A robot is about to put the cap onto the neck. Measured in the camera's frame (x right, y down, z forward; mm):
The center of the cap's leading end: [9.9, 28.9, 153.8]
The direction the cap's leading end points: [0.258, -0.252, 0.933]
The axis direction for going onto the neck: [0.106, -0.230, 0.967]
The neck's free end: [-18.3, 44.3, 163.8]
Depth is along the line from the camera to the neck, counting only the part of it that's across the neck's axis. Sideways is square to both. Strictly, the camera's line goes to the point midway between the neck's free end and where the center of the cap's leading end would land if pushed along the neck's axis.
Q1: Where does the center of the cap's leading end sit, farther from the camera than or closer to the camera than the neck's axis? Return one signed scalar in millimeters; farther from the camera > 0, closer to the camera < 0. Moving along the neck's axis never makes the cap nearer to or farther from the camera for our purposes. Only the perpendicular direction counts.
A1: -24

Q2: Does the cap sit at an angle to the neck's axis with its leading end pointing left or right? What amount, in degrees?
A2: Right, 8°

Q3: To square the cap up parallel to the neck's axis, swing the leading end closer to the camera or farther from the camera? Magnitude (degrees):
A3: Farther, 4°

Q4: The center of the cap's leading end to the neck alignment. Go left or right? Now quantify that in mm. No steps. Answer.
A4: Left, 23 mm
